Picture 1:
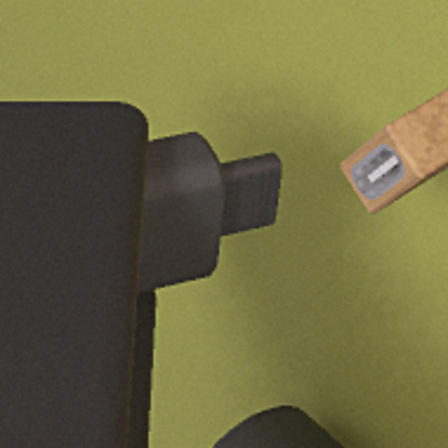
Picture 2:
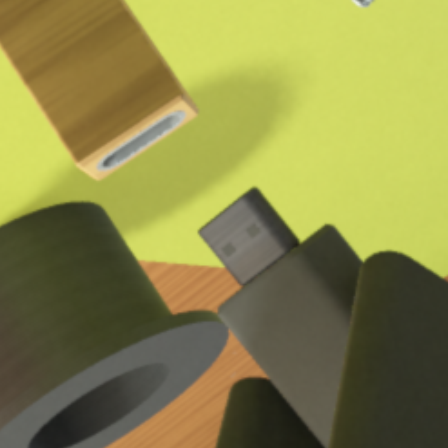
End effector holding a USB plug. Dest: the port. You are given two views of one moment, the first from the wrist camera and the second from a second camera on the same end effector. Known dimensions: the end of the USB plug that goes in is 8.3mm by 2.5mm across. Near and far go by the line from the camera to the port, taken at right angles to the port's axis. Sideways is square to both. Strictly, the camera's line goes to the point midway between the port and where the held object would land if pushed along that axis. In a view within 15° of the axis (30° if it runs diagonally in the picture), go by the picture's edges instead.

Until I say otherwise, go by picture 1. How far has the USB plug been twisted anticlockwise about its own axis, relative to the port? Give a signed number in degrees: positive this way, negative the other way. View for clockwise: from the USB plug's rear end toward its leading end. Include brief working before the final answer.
Across its leading end, its midline runs from (270, 221) to (279, 154)
Matched to the port, that would run from (261, 200) to (288, 175)
So it's rolled about 34° anticlockwise
Answer: 34
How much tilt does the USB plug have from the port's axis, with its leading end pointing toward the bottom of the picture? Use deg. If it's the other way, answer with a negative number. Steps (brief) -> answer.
Leading end at (274, 188)
10 mm back along its center line: (176, 210)
If it were straight, that would be at (192, 237)
The difference has a component of 31.8 px toward the top of the picture
At about 10.9 px/mm, that's 31.8 / 10.9 = 2.9 mm
Its rear end leans asin(2.9 / 10) = 17° that way, so its leading end points toward the bottom of the picture
Answer: 17
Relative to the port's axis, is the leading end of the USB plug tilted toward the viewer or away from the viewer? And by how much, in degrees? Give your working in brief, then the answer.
If it were straight, the USB plug would be seen about 62° from end-on
It's seen about 68° from end-on
Its rear end leans 68 - 62 = 6° away from the viewer, so its leading end points toward the viewer
Answer: toward, 6 degrees
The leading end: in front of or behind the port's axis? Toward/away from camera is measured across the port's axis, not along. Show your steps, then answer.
Picture 1: leading end at (274, 188), port at (377, 172)
Picture 2: leading end at (225, 208), port at (141, 140)
Let g be the gap along the axis, d the offset away from picture 1's camera, and s the offset downward in picture 1
s ≈ -3.7 mm
In picture 1 it looks 9.1 mm out along the axis: 0.86 g + 0.52 d + 0.01 s = 9.1
In picture 2 it looks 3.1 mm across the axis (right is positive): 1.0 d - 0.04 s = 3.1
Solving: g = 8.8 mm, d = 3.0 mm
Answer: behind
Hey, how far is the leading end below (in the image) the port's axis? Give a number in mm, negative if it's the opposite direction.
-3.7
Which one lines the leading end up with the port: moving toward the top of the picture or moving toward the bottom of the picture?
down
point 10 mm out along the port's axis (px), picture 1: (299, 220)
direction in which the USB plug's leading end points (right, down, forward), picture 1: [0.91, -0.15, 0.38]
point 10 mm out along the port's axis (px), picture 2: (197, 224)
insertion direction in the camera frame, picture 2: [-0.58, -0.78, 0.22]
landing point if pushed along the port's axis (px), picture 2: (176, 135)
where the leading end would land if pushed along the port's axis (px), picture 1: (344, 146)
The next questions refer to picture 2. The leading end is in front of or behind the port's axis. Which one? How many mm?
behind, 3.7 mm
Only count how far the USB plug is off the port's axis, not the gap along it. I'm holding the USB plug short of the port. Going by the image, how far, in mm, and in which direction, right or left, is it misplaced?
3.0 mm, right
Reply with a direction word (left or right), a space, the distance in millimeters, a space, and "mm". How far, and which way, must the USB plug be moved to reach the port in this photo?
left 3.0 mm
